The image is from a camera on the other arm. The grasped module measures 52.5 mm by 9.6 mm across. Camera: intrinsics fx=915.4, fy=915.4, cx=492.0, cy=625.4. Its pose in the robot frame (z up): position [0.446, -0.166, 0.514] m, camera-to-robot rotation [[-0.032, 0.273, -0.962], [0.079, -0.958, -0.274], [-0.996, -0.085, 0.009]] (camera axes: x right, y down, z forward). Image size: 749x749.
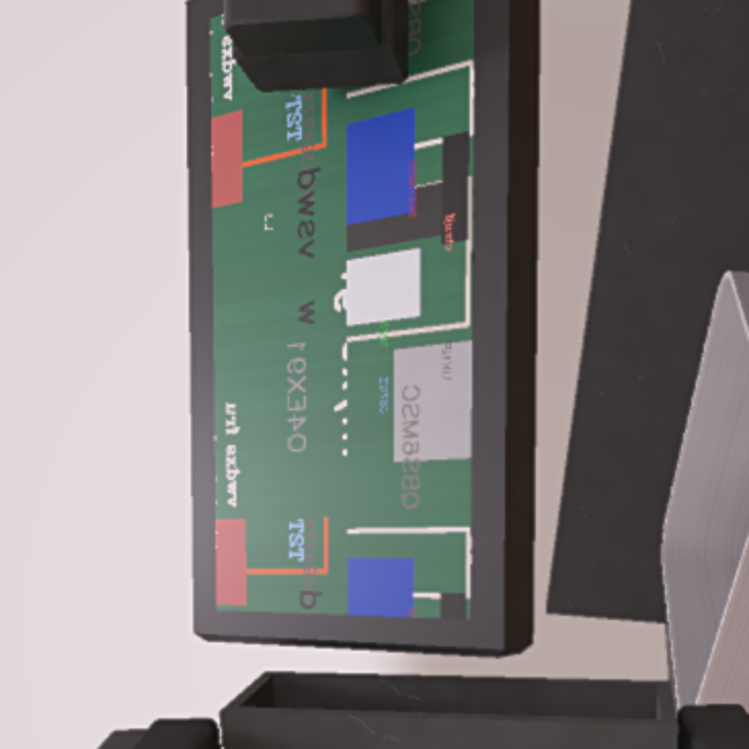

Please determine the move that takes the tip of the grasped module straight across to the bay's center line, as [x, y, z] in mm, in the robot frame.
[7.6, 1.4, -14.5]
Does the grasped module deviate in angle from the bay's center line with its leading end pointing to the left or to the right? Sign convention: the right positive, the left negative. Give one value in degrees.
-3
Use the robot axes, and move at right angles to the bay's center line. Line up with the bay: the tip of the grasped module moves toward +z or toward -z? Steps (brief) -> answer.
Move to the right ≈ 13.4 mm, along [-0.14, 0.10, -0.99]
Move further from the camera ≈ -9.6 mm, along [-0.99, -0.01, 0.14]
z: 13.4 × -0.99 + -9.6 × 0.14 = -14.6 mm
Answer: -z
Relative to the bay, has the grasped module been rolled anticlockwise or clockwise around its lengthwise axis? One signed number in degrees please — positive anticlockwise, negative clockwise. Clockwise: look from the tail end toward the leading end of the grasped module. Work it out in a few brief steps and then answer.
Across its leading end, its midline runs from [222, 640] to [509, 656]
Matched to the bay, that would run from [190, 644] to [525, 650]
So it's rolled about 19° clockwise
Answer: -19
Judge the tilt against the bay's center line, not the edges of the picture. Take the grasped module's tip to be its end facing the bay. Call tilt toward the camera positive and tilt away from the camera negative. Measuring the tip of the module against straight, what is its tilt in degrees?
+12°
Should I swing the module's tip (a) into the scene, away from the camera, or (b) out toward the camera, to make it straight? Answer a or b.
a
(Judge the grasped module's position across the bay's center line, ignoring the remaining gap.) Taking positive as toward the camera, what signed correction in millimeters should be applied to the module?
+9.6 mm
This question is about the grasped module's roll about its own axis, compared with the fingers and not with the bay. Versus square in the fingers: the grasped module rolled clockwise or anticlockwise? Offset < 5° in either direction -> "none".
Clockwise
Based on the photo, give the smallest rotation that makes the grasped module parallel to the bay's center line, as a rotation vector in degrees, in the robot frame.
[1, 1, -12]
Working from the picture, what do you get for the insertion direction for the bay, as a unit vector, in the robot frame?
[0.00, -1.00, -0.10]
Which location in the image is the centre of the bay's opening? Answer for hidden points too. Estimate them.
[451, 695]
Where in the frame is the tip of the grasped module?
[353, 647]
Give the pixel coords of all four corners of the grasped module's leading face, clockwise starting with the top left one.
[206, 641], [237, 638], [520, 654], [498, 658]
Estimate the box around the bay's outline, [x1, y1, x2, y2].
[237, 675, 661, 719]
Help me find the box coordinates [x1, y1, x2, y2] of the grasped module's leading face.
[206, 638, 520, 658]
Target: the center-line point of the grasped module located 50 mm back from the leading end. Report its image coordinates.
[353, 293]
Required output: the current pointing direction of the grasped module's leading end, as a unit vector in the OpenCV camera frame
[-0.01, 1.00, 0.06]
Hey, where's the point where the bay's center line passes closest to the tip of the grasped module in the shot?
[450, 663]
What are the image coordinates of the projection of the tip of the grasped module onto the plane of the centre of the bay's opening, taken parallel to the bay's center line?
[355, 678]
